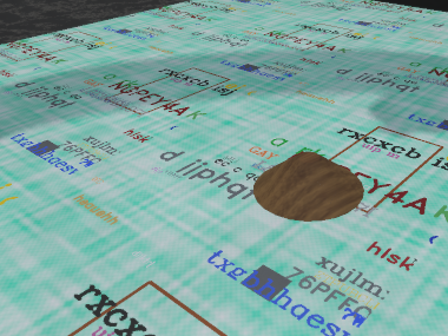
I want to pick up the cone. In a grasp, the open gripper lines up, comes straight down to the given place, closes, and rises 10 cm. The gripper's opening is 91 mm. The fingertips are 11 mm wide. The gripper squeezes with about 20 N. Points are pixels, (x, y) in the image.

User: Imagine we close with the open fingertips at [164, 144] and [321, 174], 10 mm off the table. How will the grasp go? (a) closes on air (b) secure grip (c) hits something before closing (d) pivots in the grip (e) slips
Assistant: c
